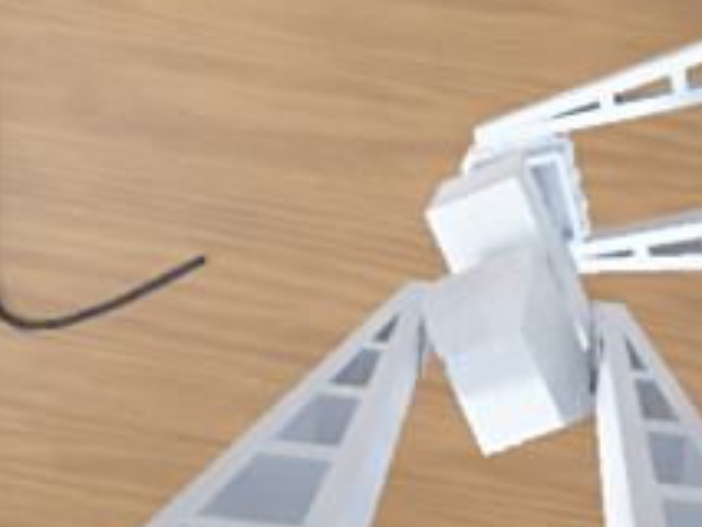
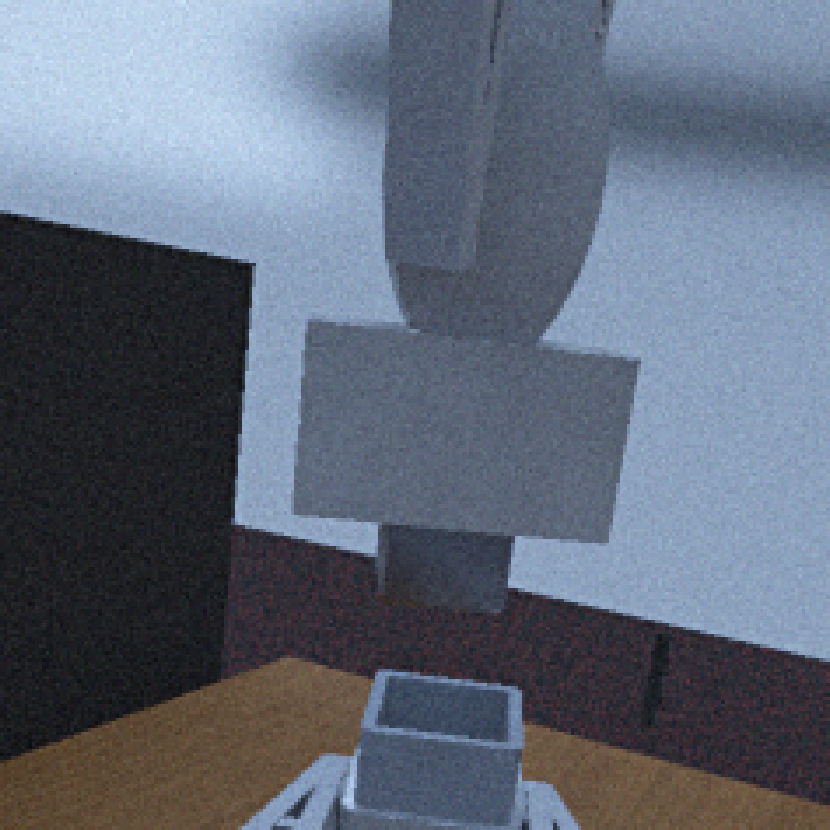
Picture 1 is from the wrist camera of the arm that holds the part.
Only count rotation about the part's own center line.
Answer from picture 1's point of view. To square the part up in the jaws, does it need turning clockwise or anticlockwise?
Clockwise

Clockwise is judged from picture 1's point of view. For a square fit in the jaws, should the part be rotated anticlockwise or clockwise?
Clockwise

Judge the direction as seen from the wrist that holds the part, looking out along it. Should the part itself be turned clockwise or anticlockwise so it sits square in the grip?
Clockwise
